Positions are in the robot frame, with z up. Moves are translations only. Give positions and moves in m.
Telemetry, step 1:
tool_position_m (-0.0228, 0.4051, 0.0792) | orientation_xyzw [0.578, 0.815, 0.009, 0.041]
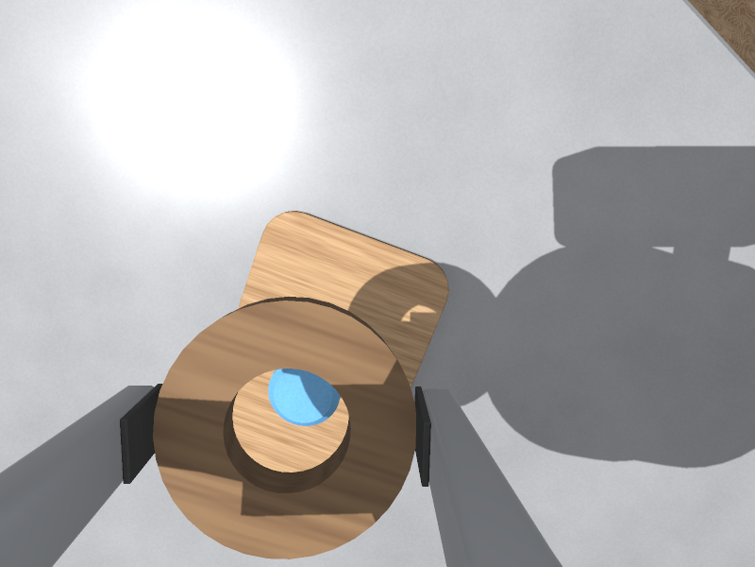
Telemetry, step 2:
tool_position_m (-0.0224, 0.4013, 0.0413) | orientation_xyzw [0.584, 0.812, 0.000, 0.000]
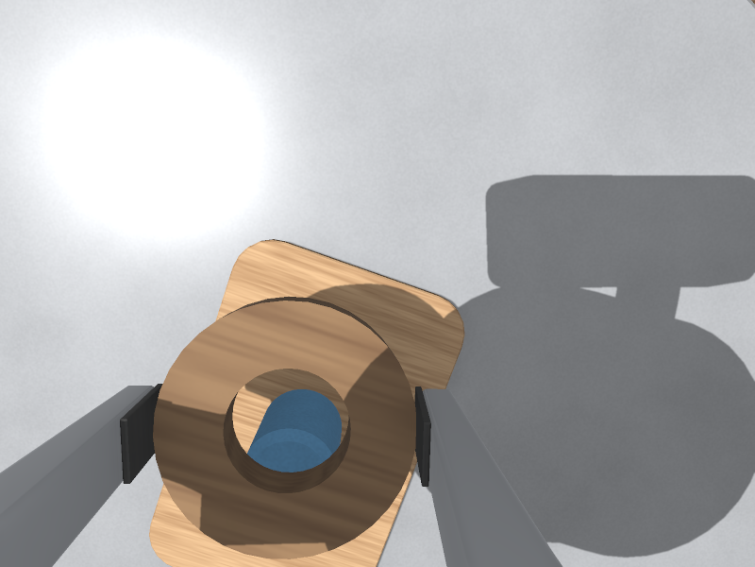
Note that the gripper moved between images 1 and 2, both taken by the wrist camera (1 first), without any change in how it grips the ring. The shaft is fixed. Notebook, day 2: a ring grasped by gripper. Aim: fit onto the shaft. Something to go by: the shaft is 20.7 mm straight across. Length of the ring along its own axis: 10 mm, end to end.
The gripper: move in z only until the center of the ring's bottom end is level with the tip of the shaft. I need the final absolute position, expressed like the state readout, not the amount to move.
(-0.0224, 0.4013, 0.0358)
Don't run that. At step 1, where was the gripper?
(-0.0228, 0.4051, 0.0792)
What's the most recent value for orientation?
[0.584, 0.812, 0.000, 0.000]
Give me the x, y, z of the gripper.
(-0.0224, 0.4013, 0.0413)
